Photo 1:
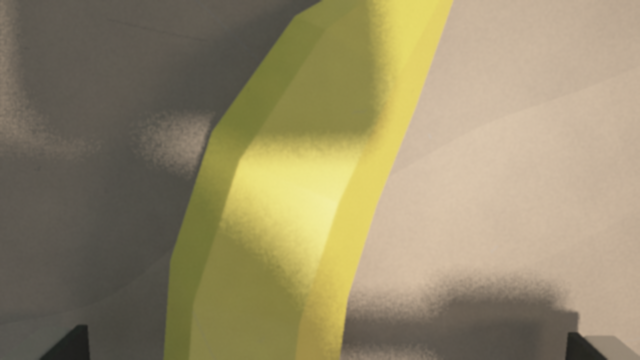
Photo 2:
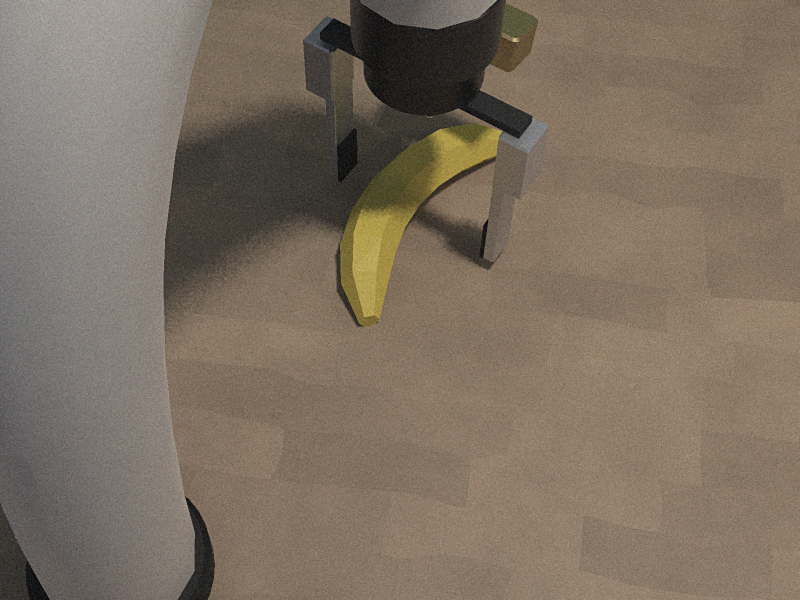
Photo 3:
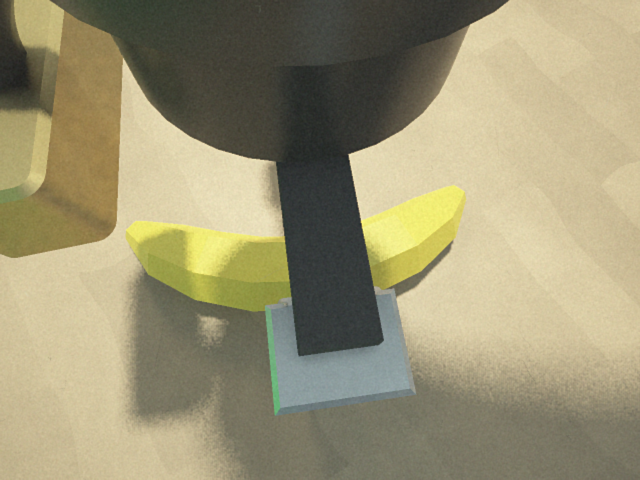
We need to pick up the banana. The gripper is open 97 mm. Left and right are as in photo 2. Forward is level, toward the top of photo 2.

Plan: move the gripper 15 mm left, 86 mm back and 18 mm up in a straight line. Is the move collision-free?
Yes
